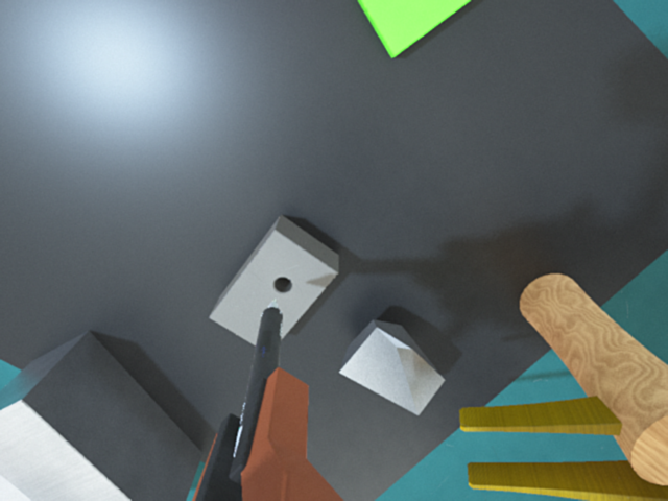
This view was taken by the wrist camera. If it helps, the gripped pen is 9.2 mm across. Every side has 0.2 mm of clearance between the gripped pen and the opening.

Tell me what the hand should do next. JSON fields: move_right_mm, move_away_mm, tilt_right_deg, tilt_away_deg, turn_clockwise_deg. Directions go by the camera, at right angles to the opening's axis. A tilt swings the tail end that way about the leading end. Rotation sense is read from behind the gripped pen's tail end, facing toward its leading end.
{"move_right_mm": 2.3, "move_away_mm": 4.4, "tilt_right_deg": -3, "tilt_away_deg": 9, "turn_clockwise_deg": 0}
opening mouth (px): [283, 285]
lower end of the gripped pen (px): [274, 299]
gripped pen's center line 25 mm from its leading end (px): [271, 322]
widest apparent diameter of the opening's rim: 18 px
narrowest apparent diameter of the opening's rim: 16 px
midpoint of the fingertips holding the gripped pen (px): [261, 411]
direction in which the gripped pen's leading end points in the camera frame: [-0.08, -0.27, 0.96]
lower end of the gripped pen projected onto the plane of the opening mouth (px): [280, 277]
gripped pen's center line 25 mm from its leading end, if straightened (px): [266, 329]
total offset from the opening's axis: 5 mm
